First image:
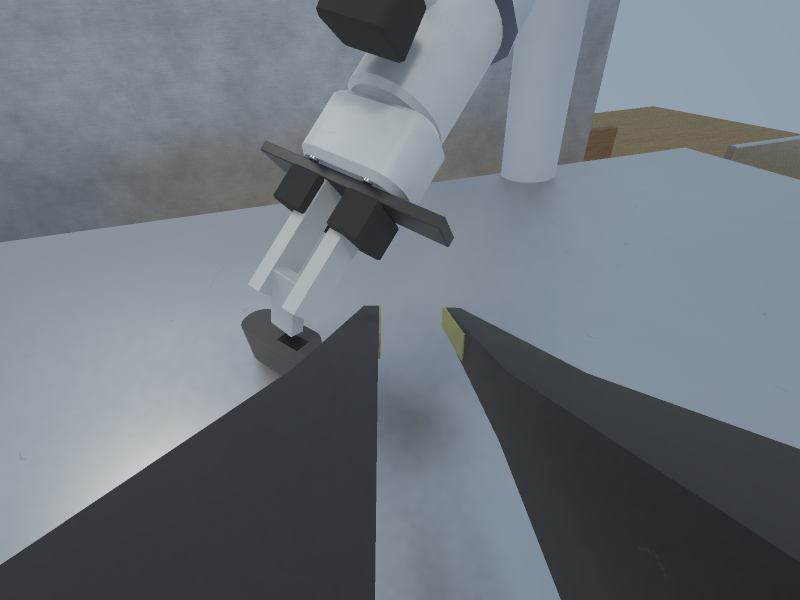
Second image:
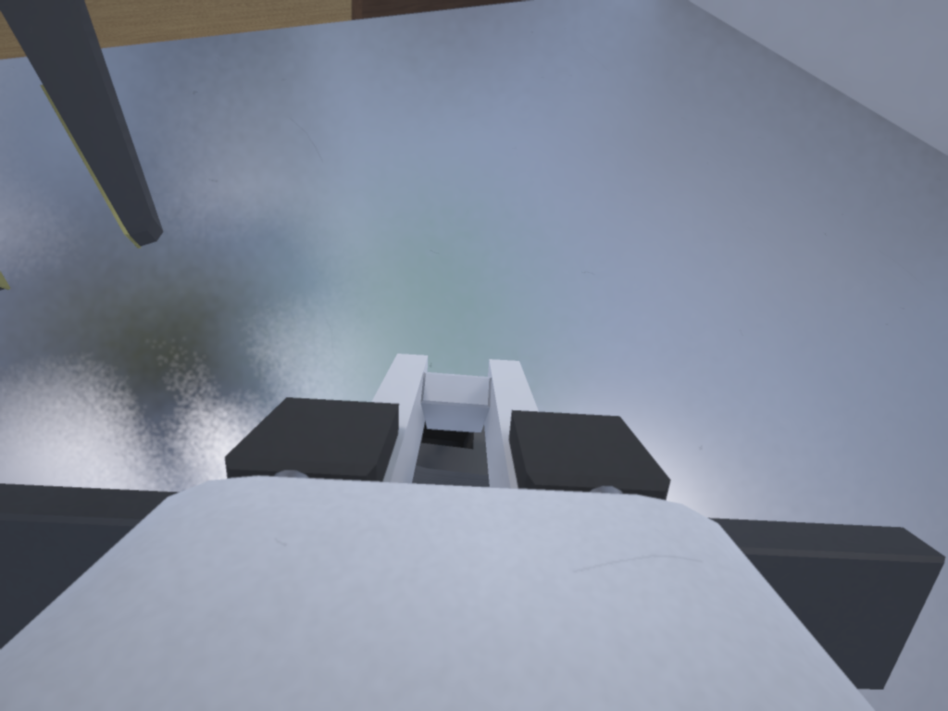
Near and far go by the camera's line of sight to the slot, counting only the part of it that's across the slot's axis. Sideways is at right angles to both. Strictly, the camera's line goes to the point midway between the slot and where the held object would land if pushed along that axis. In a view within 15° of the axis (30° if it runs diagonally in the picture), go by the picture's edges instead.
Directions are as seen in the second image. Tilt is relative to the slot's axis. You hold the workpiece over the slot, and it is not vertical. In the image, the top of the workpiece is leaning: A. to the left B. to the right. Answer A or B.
A

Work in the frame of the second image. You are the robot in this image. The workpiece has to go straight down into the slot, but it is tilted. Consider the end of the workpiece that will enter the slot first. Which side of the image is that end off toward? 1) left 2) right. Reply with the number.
2

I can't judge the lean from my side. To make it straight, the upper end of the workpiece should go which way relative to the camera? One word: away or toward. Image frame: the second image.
away

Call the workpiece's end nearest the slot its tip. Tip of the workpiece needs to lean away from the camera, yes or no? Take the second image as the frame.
No

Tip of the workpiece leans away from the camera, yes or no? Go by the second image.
Yes

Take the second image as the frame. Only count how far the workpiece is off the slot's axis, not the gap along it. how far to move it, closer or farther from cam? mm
closer, 0.8 mm

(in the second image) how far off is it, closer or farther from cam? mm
farther, 0.8 mm

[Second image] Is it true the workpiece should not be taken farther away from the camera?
Yes
